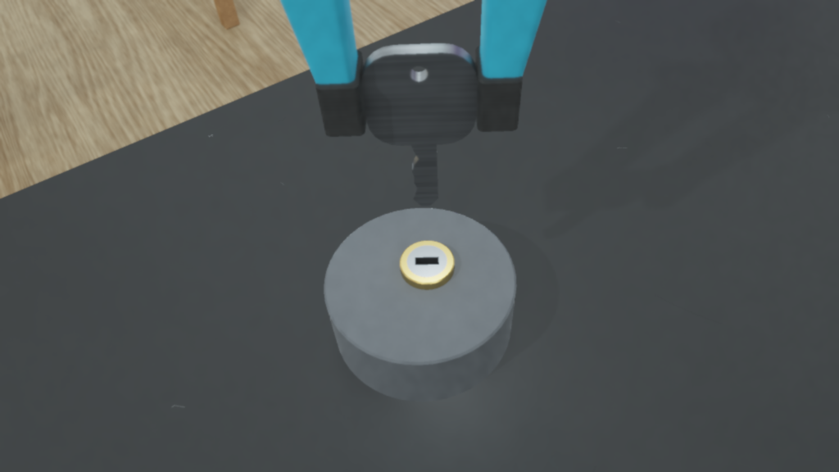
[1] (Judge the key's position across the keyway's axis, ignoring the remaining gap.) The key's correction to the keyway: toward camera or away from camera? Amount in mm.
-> Away from camera, 3.3 mm.
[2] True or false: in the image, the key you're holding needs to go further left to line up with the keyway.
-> True
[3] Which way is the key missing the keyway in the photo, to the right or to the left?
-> It's missing it to the right.
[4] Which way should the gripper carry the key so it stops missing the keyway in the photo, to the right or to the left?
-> It should carry it to the left.
